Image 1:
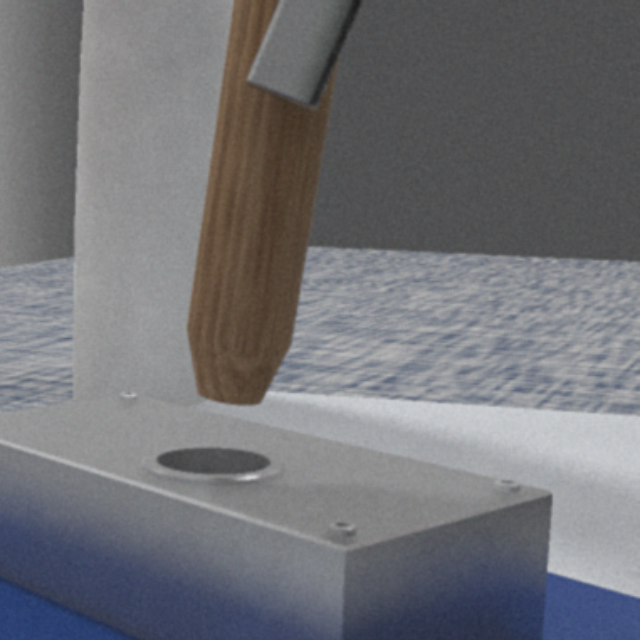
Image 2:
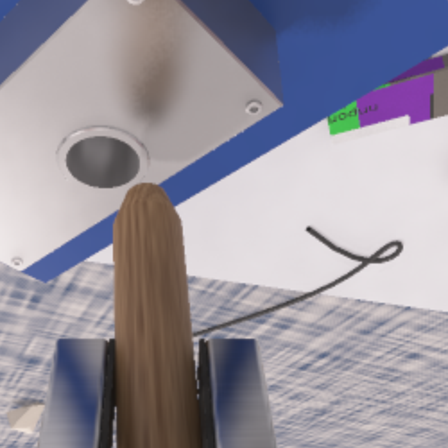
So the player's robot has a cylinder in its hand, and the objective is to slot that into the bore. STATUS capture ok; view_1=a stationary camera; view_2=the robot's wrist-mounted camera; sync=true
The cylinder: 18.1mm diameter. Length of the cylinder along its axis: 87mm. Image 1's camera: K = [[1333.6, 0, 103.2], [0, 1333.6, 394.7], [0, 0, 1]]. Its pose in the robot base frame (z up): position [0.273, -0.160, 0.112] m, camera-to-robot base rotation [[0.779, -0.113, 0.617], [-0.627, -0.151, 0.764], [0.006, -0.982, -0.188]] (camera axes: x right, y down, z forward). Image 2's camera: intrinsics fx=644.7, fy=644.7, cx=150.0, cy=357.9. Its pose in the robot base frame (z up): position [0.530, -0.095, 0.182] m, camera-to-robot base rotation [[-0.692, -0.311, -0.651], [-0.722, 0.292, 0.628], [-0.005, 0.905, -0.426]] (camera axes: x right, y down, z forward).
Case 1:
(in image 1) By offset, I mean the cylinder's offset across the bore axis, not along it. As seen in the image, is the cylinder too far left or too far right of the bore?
Too far right
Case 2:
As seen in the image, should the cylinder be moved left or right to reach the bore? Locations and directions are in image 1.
Left
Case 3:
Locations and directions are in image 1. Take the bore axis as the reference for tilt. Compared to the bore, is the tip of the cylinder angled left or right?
Left.
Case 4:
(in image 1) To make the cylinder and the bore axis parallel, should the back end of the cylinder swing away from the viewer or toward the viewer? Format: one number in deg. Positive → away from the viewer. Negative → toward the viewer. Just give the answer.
3
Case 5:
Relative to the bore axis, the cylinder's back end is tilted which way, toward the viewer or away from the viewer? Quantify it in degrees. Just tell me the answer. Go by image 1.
3° toward
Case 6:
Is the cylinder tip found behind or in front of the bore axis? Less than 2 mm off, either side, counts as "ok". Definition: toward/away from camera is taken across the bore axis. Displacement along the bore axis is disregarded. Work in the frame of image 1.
In front
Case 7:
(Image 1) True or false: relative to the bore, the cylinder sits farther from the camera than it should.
False
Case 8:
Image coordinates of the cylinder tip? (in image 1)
(229, 396)
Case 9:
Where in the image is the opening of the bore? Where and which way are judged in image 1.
(213, 460)
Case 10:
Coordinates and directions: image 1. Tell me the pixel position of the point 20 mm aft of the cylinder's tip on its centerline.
(247, 282)
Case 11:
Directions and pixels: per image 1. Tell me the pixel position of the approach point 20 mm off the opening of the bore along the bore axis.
(215, 352)
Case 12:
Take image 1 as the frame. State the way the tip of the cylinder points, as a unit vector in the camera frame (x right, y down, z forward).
[-0.13, 0.96, 0.24]
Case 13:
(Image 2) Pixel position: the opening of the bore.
(103, 163)
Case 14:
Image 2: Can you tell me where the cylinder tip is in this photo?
(145, 198)
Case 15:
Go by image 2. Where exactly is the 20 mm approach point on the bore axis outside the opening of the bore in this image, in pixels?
(100, 221)
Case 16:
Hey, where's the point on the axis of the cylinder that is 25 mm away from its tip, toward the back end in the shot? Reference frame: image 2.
(149, 270)
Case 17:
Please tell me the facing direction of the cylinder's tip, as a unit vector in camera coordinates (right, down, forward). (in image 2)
[-0.04, -0.84, 0.53]
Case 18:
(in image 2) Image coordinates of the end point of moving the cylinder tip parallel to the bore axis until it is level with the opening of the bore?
(146, 157)
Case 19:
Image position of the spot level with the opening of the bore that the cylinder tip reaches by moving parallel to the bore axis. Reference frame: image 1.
(227, 477)
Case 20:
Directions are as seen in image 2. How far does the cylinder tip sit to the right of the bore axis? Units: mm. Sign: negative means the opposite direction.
12.1
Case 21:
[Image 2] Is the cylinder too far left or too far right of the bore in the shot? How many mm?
Right, 12.1 mm
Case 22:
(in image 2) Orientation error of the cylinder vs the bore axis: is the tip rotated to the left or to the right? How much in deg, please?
2° left
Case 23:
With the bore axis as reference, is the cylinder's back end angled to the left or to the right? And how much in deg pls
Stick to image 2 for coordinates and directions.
2° right
